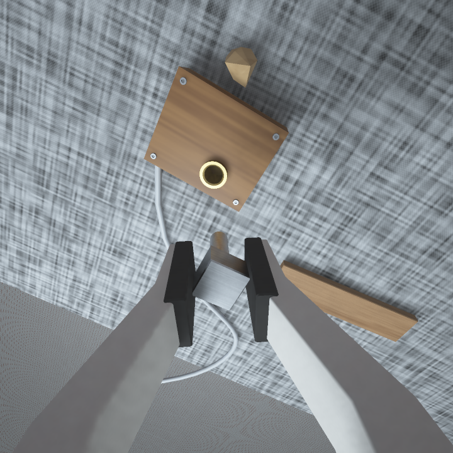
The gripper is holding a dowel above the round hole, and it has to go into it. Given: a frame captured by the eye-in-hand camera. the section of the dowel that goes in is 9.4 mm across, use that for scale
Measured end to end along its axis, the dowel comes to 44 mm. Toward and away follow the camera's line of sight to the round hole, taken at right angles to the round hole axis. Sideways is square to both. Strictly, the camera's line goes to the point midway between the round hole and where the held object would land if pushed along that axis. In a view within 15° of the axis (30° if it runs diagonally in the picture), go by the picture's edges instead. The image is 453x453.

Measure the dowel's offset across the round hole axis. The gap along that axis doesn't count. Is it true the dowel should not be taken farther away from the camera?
Yes

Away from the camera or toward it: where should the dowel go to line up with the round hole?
Toward it

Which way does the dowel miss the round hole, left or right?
right

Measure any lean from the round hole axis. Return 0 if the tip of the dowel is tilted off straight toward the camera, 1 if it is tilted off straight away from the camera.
1

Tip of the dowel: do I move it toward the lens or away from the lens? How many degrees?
Toward the lens, 9°

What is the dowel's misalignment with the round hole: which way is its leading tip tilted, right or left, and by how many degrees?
Left, 8 degrees
